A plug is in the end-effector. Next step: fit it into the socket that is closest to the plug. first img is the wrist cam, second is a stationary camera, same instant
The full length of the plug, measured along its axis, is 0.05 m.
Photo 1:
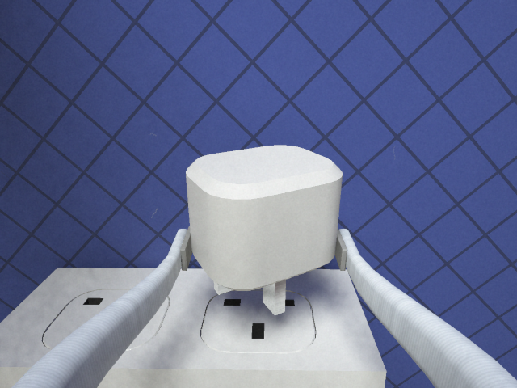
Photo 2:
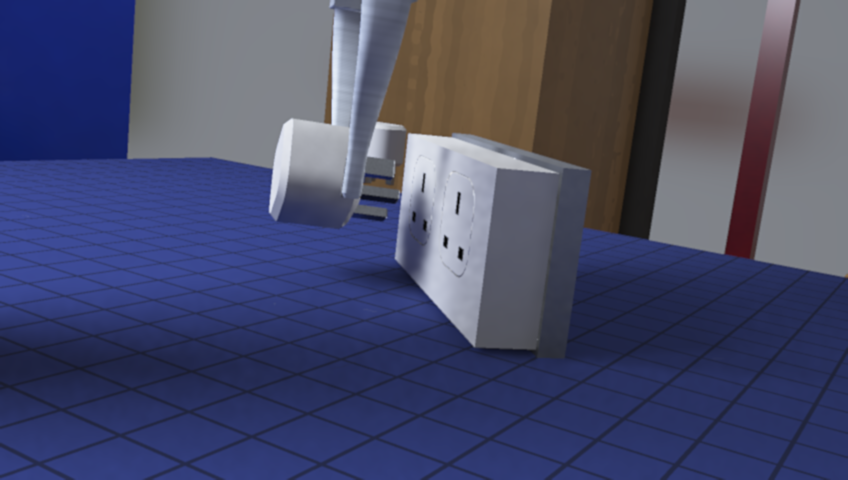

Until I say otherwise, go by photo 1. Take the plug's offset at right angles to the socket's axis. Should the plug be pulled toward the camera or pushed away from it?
pushed

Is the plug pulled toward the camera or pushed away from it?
pulled

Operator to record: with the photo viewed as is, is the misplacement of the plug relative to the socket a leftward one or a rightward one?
Rightward

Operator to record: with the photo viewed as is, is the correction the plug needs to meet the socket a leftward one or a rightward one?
Leftward

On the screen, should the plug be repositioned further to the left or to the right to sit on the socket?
It should be repositioned further to the left.

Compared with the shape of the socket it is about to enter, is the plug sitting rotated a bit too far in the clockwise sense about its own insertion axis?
No

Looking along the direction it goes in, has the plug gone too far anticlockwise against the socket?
Yes

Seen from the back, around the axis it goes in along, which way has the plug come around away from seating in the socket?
Counterclockwise

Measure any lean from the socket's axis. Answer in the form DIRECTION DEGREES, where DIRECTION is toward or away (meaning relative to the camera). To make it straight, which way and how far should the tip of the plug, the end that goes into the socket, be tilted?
toward 3

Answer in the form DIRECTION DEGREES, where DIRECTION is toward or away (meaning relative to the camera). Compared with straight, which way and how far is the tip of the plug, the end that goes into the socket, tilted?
away 3
